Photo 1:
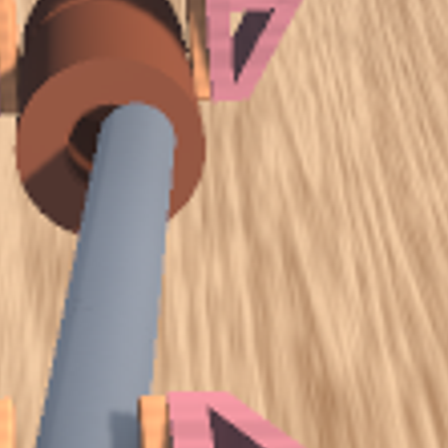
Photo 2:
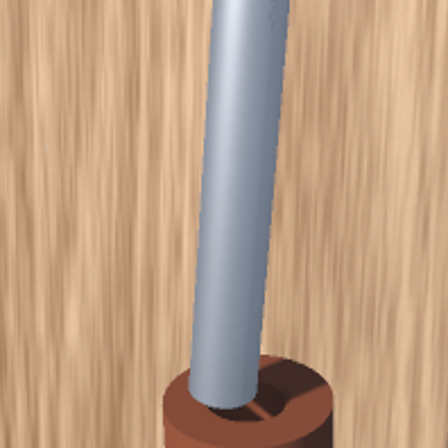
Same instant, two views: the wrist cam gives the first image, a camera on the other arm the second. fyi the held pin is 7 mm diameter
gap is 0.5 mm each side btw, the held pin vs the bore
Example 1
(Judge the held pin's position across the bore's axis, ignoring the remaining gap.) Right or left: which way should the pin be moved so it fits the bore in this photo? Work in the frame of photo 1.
left
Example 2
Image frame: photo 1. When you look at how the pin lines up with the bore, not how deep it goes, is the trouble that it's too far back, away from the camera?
No
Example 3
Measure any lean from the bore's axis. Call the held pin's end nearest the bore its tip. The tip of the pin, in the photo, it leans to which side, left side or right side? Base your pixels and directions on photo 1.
right
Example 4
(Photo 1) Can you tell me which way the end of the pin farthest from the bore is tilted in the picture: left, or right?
Left
